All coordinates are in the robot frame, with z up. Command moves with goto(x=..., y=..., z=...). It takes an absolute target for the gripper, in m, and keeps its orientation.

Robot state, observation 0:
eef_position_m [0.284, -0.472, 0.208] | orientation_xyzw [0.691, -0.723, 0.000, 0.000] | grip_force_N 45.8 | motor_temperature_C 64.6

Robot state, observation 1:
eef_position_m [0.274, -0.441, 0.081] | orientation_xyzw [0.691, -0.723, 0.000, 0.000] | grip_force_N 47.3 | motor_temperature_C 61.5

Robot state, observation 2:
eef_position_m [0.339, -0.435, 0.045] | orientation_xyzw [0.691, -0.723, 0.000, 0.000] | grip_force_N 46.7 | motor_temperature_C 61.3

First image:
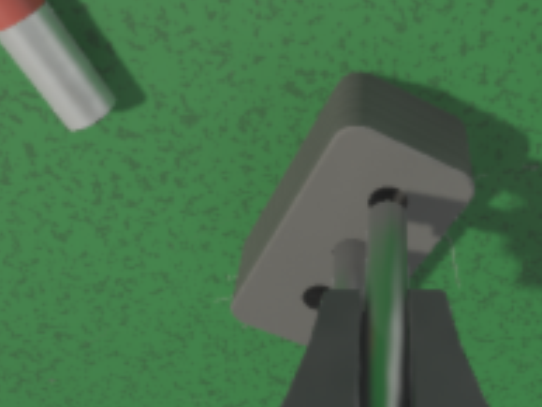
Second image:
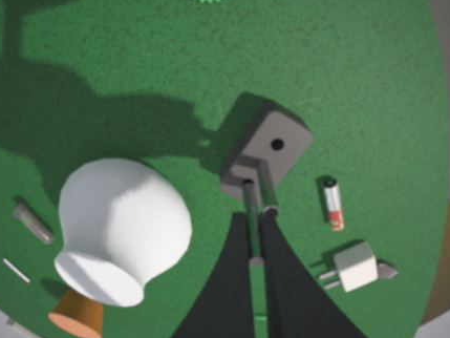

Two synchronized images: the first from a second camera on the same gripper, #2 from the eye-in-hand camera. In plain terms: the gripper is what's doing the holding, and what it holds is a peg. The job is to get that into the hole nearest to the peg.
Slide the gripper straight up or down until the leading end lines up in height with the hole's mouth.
goto(x=0.339, y=-0.435, z=0.041)
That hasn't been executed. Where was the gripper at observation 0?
[0.284, -0.472, 0.208]
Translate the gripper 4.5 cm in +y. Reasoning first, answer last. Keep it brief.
Now at [0.339, -0.435, 0.045]
Move by [0.000, 0.045, 0.000]
x: 0.339 + 0.000 = 0.339
y: -0.435 + 0.045 = -0.390
z: 0.045 + 0.000 = 0.045
Final answer: goto(x=0.339, y=-0.390, z=0.045)
